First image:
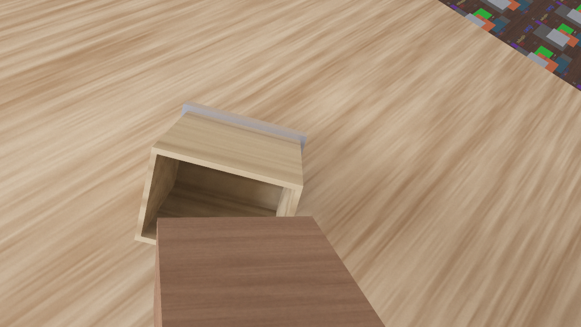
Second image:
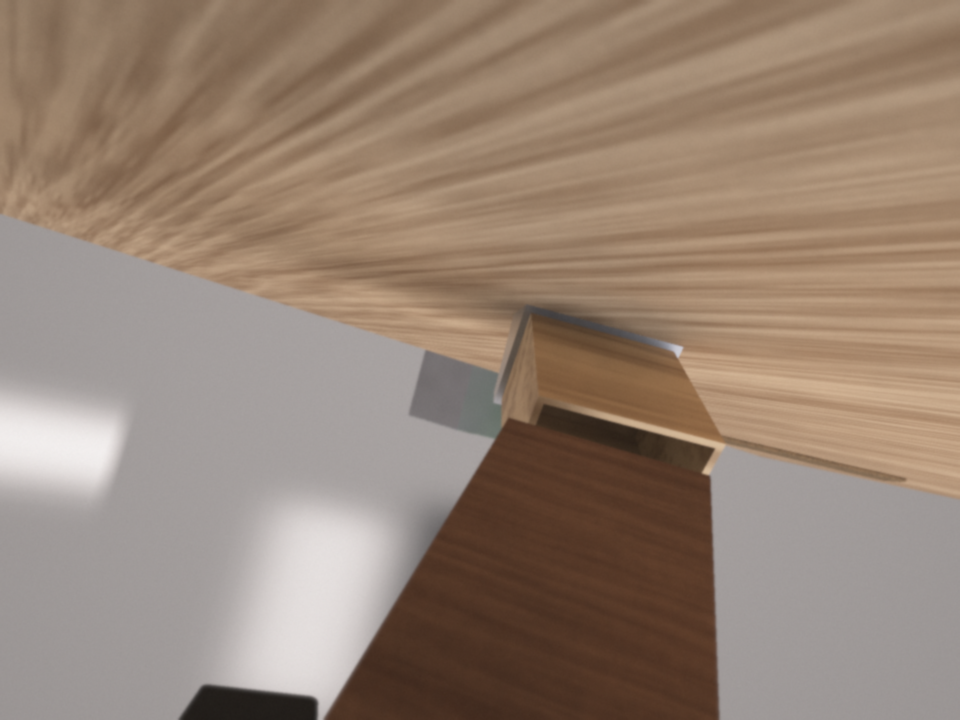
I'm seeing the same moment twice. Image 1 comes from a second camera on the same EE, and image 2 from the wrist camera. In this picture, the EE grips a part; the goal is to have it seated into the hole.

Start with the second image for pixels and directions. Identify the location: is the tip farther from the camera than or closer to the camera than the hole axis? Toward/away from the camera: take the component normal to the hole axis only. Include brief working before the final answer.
The second image: tip at (591, 497), hole at (609, 472)
The first image: tip at (233, 259), hole at (217, 213)
Let g be the gap along the axis, d the offset away from the second image's camera, and s the offset to the right in the second image
s ≈ -3.7 mm
In the second image it looks 3.2 mm out along the axis: 0.62 g + 0.79 d + 0.02 s = 3.2
In the first image it looks 7.8 mm out along the axis: 0.44 g - 0.73 d + 0.52 s = 7.8
Solving: g = 12.6 mm, d = -5.7 mm
So: Closer
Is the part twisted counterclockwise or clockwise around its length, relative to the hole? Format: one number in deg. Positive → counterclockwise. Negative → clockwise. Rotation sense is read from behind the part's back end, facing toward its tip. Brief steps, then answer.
Across its tip, its midline runs from (499, 469) to (691, 528)
Matched to the hole, that would run from (502, 458) to (686, 538)
So it's rolled about 8° counterclockwise
So: 8
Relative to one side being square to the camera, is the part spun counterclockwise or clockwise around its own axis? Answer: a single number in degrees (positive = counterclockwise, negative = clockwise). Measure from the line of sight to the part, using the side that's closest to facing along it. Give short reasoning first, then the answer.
Across its tip, its midline runs from (499, 469) to (691, 528)
Square to the camera, that would run from (499, 468) to (690, 528)
So it's rolled about 0°
So: 0
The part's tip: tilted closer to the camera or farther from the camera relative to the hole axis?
Farther
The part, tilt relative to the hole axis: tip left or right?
Right
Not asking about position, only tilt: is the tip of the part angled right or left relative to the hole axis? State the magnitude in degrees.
Right, 14°
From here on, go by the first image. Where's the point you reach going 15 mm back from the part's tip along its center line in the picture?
(247, 307)
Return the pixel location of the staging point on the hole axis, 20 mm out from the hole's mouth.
(201, 258)
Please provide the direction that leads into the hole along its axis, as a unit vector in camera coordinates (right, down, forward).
[0.00, -0.32, 0.95]
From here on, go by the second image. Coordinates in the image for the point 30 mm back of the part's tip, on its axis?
(551, 643)
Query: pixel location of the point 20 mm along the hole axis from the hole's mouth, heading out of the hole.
(629, 554)
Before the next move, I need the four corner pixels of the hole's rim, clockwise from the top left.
(543, 403), (715, 448), (667, 534), (508, 495)
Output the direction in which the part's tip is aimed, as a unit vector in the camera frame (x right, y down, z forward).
[0.32, -0.36, 0.88]
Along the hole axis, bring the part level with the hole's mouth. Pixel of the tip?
(582, 451)
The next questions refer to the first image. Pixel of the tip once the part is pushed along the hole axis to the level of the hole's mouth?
(239, 231)
